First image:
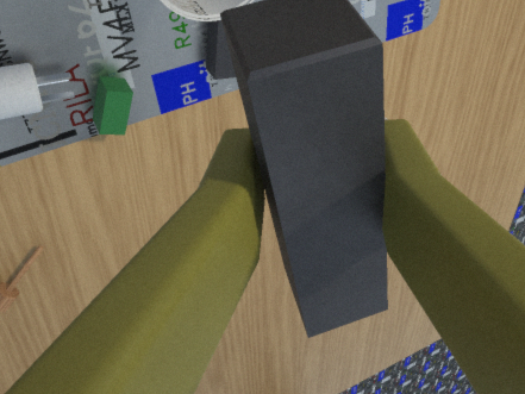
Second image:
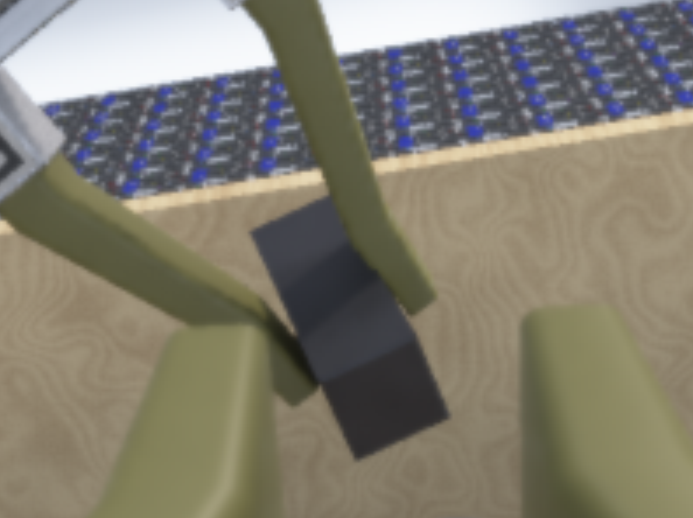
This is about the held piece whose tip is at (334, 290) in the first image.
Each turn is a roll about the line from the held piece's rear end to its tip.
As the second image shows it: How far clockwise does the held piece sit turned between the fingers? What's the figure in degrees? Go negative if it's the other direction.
16
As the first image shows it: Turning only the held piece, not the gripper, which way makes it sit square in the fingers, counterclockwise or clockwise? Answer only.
clockwise
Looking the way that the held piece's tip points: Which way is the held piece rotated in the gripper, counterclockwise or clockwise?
counterclockwise
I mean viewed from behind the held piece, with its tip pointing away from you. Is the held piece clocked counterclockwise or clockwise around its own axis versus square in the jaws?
counterclockwise
